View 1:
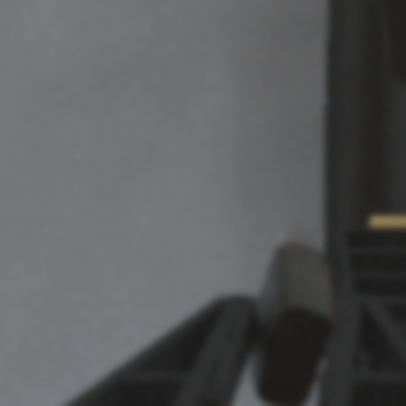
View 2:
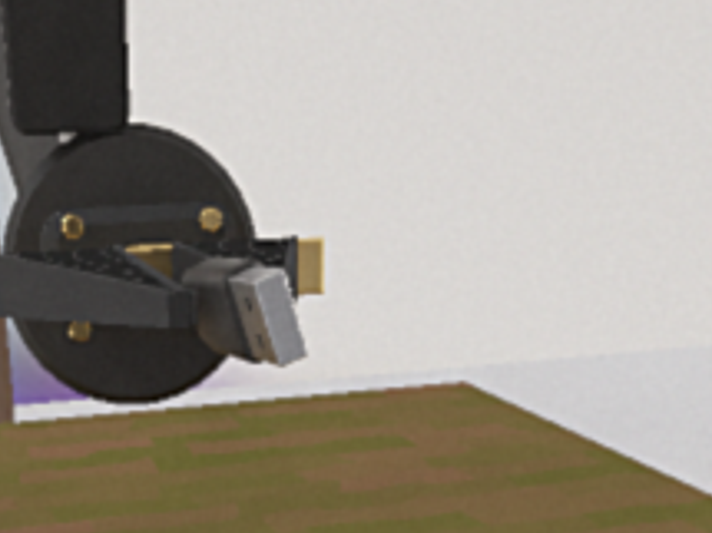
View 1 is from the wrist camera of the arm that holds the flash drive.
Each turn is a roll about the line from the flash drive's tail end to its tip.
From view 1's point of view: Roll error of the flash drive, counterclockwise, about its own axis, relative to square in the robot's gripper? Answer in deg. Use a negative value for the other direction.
-19
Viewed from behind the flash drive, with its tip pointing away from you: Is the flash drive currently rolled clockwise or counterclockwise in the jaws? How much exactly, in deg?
19° clockwise
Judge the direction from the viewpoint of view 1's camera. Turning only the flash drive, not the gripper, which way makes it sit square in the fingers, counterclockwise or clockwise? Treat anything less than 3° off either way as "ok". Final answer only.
Counterclockwise
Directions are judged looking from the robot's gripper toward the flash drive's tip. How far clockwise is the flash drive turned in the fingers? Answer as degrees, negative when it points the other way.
19
